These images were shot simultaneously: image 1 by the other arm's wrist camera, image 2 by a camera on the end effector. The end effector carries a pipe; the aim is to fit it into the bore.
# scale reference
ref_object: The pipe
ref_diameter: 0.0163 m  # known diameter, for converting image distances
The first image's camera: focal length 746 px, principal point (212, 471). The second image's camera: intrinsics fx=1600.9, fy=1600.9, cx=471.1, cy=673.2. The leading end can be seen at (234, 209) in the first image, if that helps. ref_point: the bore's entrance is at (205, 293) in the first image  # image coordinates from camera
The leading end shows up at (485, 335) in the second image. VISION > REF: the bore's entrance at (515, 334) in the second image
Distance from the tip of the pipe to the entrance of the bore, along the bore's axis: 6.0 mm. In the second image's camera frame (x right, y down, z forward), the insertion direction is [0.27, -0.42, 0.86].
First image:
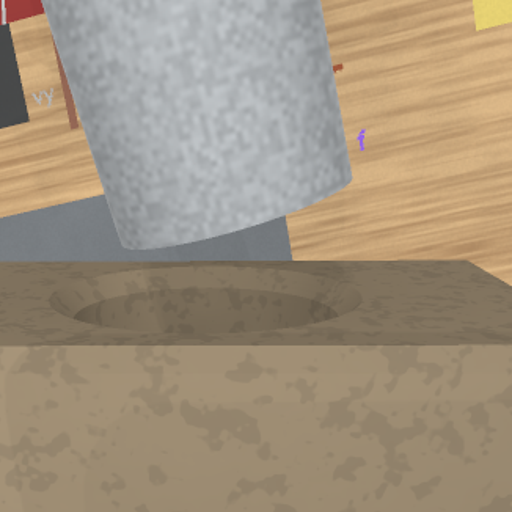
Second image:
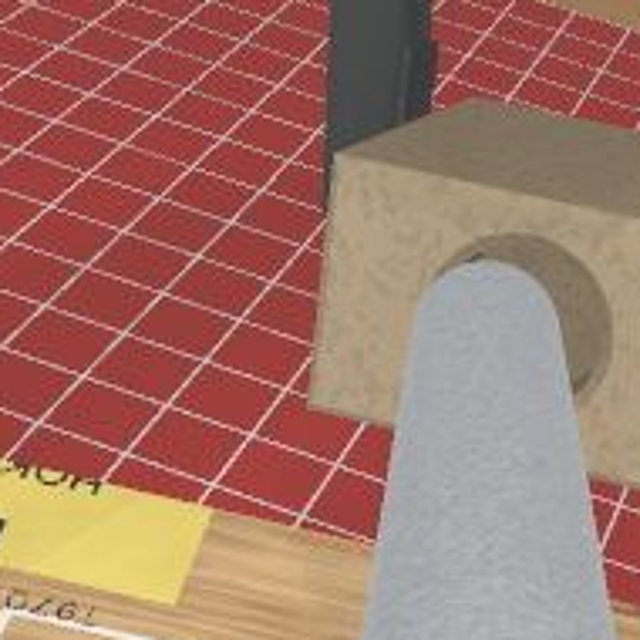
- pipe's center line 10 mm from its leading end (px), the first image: (193, 48)
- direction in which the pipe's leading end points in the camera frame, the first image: [0.27, 0.85, 0.45]
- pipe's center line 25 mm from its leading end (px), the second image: (486, 398)
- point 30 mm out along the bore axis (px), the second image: (439, 407)
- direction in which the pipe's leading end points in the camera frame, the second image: [0.01, -0.43, 0.90]
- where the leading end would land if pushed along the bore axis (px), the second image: (499, 322)
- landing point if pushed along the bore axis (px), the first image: (233, 296)

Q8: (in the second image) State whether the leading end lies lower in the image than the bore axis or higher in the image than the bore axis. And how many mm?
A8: 1.1 mm higher

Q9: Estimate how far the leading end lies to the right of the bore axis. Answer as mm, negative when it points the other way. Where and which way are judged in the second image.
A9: -1.9

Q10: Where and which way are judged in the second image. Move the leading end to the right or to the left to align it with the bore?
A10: right

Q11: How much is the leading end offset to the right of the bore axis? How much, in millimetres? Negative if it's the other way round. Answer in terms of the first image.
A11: 2.0
